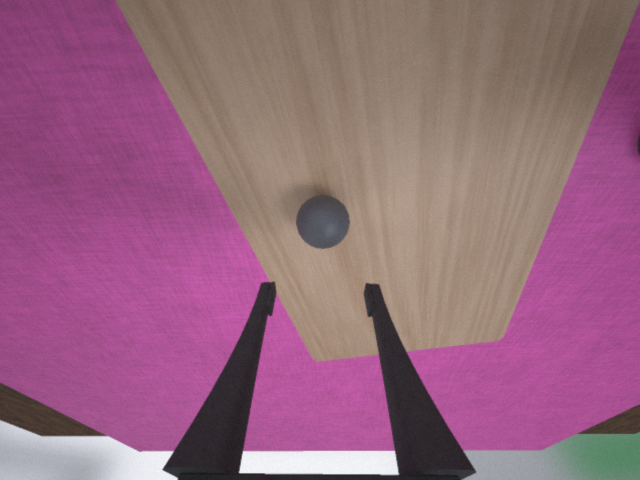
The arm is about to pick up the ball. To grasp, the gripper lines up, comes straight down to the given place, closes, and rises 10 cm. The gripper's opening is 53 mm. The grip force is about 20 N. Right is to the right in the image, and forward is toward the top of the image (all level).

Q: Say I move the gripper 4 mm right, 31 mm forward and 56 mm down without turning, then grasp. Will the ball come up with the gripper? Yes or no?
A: No

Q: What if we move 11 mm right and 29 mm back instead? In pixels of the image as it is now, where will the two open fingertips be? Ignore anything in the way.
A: (297, 315) and (376, 316)

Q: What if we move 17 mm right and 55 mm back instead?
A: (307, 336) and (378, 337)

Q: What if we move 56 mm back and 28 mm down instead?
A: (288, 305) and (352, 305)

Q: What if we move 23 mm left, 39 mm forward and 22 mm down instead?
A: (233, 211) and (326, 212)
